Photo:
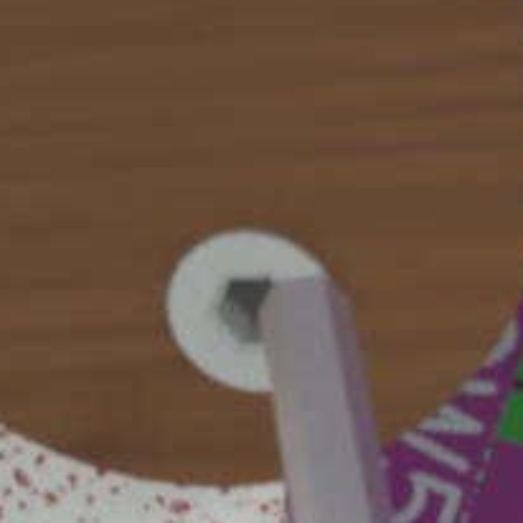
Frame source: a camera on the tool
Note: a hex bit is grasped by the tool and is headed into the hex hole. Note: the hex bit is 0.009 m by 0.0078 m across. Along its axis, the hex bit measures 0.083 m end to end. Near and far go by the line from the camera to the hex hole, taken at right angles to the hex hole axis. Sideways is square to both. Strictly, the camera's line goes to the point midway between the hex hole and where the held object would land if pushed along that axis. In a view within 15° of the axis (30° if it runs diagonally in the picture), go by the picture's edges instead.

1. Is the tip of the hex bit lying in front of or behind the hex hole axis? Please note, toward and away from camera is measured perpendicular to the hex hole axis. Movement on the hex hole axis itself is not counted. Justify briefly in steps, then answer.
Tip at (303, 300), hex hole at (253, 314)
Gap along the axis ≈ 29.8 mm
Pushed straight in, it lands at (339, 202)
Its miss has a component of 137.5 px toward the viewer
Scale that way ≈ 7.7 px/mm
Offset = 137.5 / 7.7 = 17.9 mm
So: in front

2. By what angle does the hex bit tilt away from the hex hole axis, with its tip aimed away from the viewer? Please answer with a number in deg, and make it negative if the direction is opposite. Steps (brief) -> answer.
Tip at (303, 300)
20 mm back along its center line: (332, 457)
If it were straight, that would be at (270, 387)
The difference has a component of 54.4 px away from the viewer
At about 9.64 px/mm, that's 54.4 / 9.64 = 5.6 mm
Its rear end leans asin(5.6 / 20) = 16° that way, so its tip points toward the viewer
So: -16

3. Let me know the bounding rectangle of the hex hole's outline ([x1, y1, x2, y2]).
[215, 281, 291, 347]

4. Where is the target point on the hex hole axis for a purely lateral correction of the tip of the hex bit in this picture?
(204, 426)
